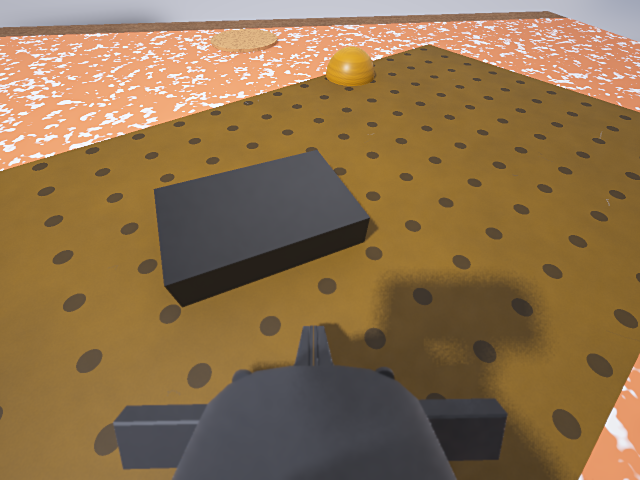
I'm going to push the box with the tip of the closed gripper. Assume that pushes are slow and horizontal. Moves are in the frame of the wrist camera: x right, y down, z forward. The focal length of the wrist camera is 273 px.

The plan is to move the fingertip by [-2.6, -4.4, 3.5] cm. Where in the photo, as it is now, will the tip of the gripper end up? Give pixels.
[269, 232]

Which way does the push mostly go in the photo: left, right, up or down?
up

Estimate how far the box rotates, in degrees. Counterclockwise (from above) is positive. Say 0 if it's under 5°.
0

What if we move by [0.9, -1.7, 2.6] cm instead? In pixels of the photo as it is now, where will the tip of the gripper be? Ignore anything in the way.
[332, 281]

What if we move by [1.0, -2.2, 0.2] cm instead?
[335, 278]

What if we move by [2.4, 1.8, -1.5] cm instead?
[374, 386]
